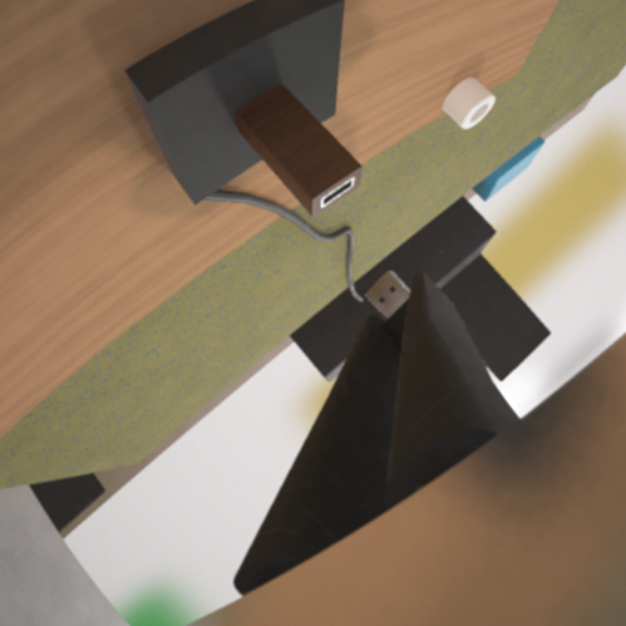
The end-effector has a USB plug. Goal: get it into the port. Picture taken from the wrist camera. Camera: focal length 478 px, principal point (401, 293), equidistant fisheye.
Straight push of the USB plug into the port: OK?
Not yet. Swing the USB plug's rear end 3° away from the camera, pivoting on its leading end. Turn it 31° clockwise, as seen from its rear end. Move the USB plug 10 mm right and 11 mm towards the camera. Then slide it straight in.
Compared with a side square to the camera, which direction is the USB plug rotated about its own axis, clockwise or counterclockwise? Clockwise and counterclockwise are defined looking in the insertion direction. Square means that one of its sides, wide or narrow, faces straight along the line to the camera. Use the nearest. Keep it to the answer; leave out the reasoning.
Counterclockwise
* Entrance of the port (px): (337, 192)
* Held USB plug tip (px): (378, 282)
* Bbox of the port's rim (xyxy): [322, 179, 352, 205]
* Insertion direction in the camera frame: [-0.66, -0.74, 0.12]
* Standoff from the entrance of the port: 30 mm
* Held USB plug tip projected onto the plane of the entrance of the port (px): (323, 219)
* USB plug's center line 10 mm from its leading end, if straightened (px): (397, 304)
